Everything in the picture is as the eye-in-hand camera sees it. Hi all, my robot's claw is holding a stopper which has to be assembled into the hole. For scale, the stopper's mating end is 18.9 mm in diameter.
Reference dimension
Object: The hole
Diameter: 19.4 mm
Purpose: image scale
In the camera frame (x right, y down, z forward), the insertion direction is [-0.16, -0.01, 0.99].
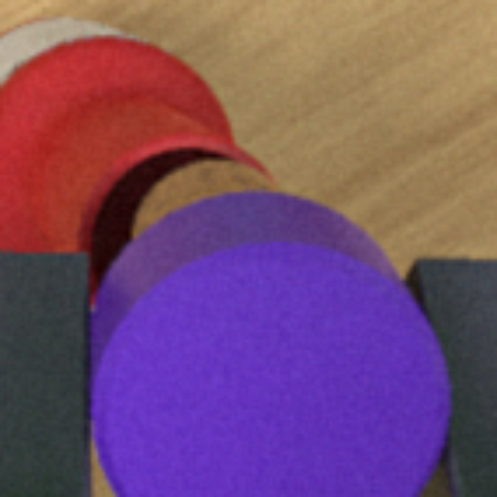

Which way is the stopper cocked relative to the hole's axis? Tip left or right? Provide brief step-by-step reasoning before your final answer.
Tip at (215,240)
30 mm back along its center line: (266,398)
If it were straight, that would be at (322,328)
The difference has a component of 52.1 px left
At about 12.84 px/mm, that's 52.1 / 12.84 = 4.1 mm
Its rear end leans asin(4.1 / 30) = 8° that way, so its tip points right
Answer: Right
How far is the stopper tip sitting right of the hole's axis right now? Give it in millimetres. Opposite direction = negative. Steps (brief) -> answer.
Tip at (215,240), hole at (186,244)
Gap along the axis ≈ 4.7 mm
Pushed straight in, it lands at (203,229)
Its miss has a component of 17.0 px right
Scale that way ≈ 9.83 px/mm
Offset = 17.0 / 9.83 = 1.7 mm
Answer: 1.7
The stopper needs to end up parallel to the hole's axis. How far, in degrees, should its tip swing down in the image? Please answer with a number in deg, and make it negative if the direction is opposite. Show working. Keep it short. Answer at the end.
Tip at (215,240)
30 mm back along its center line: (266,398)
If it were straight, that would be at (322,328)
The difference has a component of 69.9 px down in the image
At about 13.31 px/mm, that's 69.9 / 13.31 = 5.3 mm
Its rear end leans asin(5.3 / 30) = 10° that way, so its tip points up in the image
Answer: 10
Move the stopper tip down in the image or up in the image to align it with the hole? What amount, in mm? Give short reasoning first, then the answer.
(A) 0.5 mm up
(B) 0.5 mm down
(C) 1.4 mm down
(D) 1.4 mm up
Tip at (215,240), hole at (186,244)
Gap along the axis ≈ 4.7 mm
Pushed straight in, it lands at (203,229)
Its miss has a component of 14.5 px up in the image
Scale that way ≈ 10.09 px/mm
Offset = 14.5 / 10.09 = 1.4 mm
Answer: C
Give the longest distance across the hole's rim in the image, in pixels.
197 px
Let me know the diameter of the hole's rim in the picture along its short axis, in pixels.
187 px
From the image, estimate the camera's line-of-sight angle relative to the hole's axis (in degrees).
19 deg
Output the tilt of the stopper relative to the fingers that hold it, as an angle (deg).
42 deg
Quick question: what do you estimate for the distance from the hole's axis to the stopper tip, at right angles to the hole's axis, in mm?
2.2 mm
